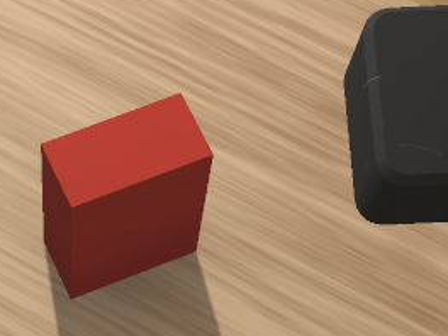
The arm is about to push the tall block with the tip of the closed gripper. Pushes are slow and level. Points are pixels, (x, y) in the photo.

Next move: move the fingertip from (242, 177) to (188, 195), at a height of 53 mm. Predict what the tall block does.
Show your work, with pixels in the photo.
In the photo, it goes mostly left.
The center of mass is at (123, 200). Projected to the push's height, it's at (124, 187).
The push's line passes below the center of mass.
Pushing left, below the center of mass, turns it clockwise.
Answer: It slides, and turns clockwise by about 15° (seen from above).
